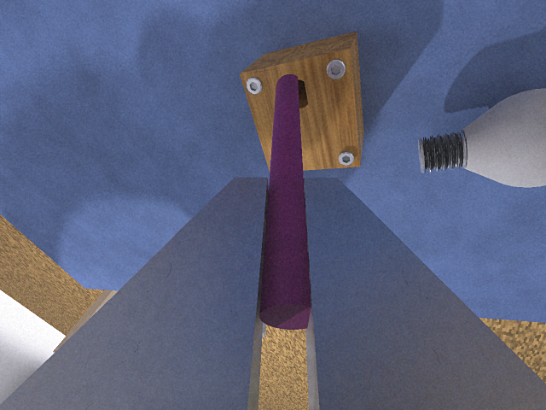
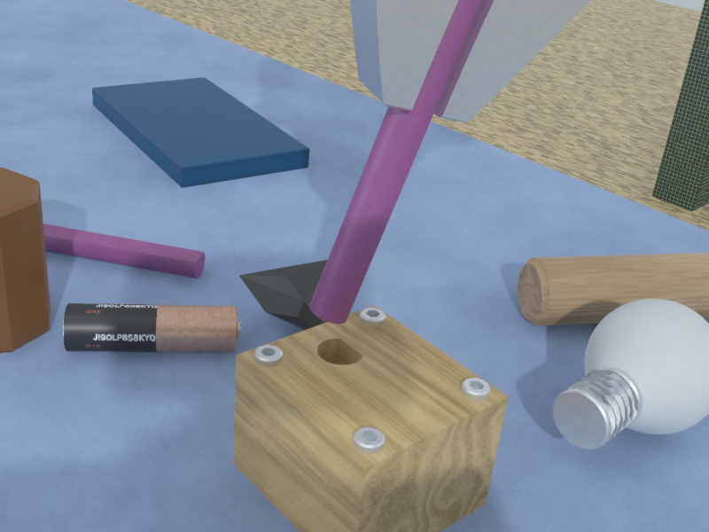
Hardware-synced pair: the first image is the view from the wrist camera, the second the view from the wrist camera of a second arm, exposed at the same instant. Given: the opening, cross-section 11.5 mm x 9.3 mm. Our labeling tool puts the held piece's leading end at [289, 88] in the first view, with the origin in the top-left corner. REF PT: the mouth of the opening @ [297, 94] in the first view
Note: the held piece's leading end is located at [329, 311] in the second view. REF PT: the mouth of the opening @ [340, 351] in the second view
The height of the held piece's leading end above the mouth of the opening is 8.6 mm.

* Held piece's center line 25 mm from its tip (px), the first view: [289, 123]
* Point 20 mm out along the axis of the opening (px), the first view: [285, 114]
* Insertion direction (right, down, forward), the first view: [0.28, -0.63, 0.72]
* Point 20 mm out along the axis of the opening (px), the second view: [347, 280]
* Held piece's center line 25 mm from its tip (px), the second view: [364, 224]
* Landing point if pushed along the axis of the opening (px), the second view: [326, 341]
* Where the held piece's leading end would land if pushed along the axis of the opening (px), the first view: [294, 80]
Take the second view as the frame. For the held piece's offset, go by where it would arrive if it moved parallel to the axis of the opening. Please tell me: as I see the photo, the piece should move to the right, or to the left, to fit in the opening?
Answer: To the right
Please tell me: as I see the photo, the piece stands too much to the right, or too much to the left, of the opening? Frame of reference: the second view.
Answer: Too much to the left
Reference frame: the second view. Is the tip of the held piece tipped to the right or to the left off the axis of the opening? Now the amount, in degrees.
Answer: 15.1 degrees left
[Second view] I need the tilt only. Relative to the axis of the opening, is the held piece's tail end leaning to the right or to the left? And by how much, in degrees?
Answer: 15.1 degrees right
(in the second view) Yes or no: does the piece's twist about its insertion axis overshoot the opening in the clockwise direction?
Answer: Yes
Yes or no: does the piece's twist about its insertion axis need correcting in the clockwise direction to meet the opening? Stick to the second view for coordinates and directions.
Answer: No
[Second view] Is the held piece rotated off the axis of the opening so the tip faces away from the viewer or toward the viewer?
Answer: Toward
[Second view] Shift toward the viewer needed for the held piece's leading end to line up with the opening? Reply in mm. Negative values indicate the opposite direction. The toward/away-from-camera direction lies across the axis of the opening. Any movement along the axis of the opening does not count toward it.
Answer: 4.0
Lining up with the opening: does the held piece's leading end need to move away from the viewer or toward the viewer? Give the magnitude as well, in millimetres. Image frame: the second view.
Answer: 4.0 mm toward
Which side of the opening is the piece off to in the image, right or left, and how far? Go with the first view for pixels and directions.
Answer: Left, 1.5 mm
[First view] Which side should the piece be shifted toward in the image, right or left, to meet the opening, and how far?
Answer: Right, 1.5 mm
